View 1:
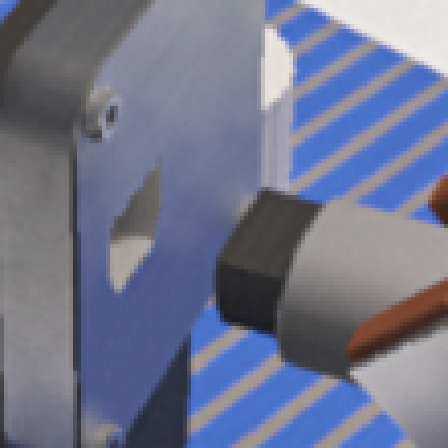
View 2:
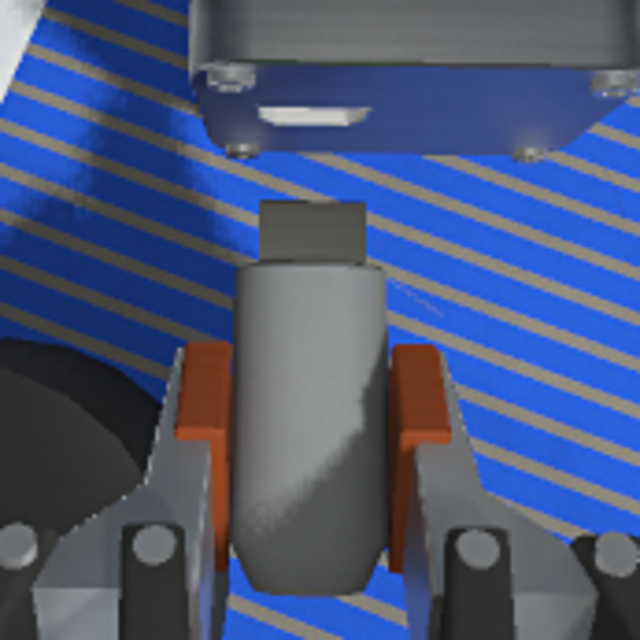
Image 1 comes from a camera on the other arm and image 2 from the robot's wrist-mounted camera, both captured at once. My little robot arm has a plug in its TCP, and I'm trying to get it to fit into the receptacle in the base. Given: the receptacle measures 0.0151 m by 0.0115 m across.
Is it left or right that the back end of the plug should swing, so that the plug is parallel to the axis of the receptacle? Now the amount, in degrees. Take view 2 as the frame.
0°
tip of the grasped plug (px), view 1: (237, 259)
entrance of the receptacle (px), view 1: (135, 229)
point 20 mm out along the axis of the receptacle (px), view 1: (292, 274)
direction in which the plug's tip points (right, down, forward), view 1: [-0.91, -0.21, 0.35]
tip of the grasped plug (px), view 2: (311, 205)
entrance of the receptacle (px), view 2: (312, 116)
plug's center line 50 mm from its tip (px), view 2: (308, 582)
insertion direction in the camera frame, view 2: [0.01, -0.97, 0.24]
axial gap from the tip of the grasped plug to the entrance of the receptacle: 13.0 mm
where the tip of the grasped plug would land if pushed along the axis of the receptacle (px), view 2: (312, 116)
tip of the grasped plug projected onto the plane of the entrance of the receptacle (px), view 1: (135, 230)
